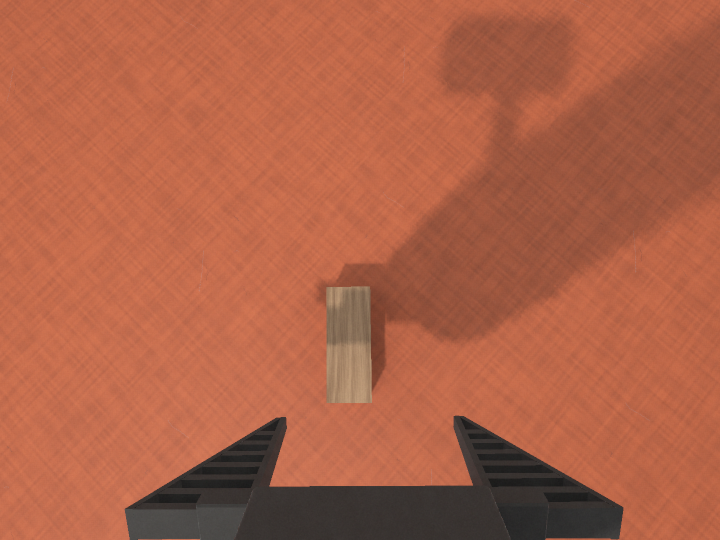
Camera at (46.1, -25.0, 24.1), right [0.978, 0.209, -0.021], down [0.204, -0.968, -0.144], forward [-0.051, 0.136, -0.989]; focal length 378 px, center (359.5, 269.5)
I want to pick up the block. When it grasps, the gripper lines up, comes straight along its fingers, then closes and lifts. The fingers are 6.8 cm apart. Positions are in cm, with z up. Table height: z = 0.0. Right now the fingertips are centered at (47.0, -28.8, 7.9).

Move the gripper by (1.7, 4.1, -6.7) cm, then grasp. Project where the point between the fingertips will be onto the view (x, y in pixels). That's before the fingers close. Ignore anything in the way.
(411, 329)

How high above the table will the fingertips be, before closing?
1.2 cm

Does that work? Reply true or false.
false

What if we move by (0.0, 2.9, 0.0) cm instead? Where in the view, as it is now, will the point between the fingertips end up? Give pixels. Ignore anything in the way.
(384, 350)

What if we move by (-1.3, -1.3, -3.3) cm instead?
(338, 425)

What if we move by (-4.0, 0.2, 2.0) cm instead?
(262, 406)

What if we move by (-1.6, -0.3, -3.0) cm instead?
(335, 406)

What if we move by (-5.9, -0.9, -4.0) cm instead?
(253, 395)

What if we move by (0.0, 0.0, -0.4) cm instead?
(368, 419)

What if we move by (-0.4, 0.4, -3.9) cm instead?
(362, 391)
